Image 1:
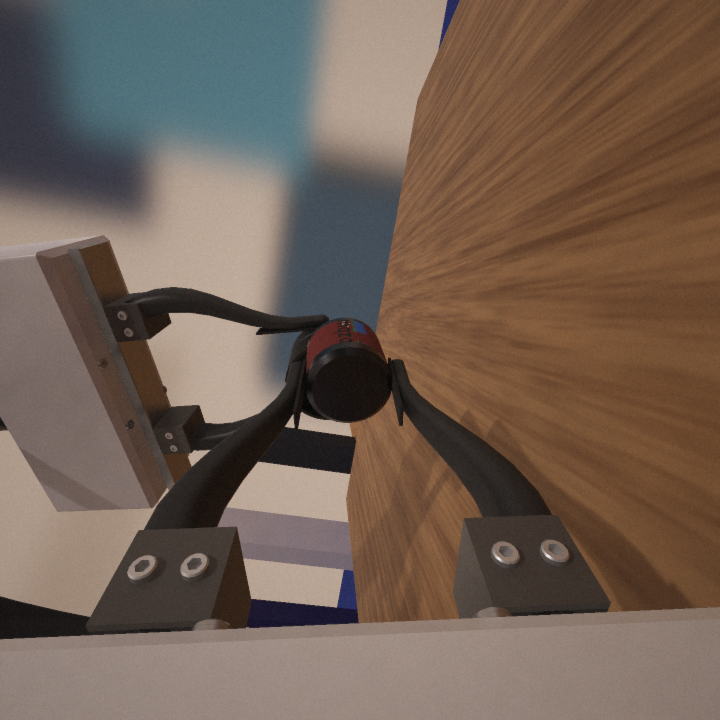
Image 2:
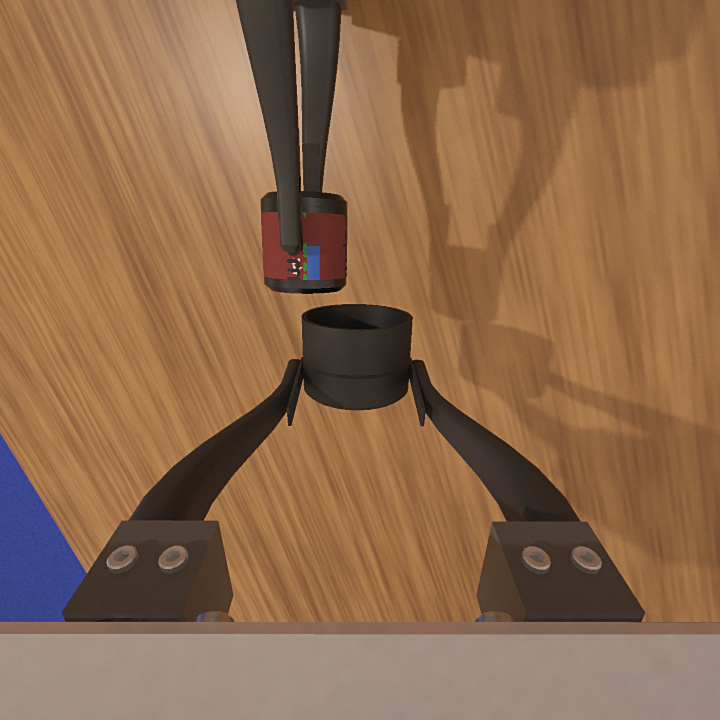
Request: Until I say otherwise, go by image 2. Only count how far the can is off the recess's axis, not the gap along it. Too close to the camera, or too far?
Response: Too far.

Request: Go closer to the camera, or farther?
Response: Closer.

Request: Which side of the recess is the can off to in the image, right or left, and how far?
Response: Left, 18 mm

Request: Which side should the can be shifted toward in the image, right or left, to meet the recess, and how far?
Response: Right, 18 mm

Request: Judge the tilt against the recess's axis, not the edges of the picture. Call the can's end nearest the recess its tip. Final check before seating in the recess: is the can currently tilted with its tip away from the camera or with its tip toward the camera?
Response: It is tilted with its tip 3° toward the camera.

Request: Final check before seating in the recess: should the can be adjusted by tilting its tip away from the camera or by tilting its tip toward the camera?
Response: It should be adjusted by tilting its tip 3° away from the camera.

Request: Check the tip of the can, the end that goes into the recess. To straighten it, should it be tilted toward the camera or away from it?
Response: Away from it
